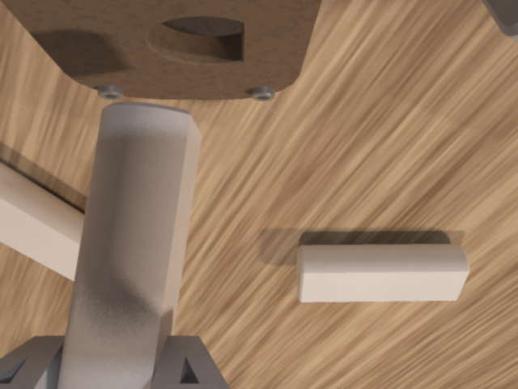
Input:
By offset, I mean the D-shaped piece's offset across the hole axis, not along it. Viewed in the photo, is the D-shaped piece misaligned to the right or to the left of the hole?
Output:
Left
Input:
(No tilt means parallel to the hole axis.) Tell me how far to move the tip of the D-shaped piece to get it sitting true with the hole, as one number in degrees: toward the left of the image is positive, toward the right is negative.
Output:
7.2°
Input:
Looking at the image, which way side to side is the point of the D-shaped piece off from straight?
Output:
Right
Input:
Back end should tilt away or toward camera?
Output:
toward
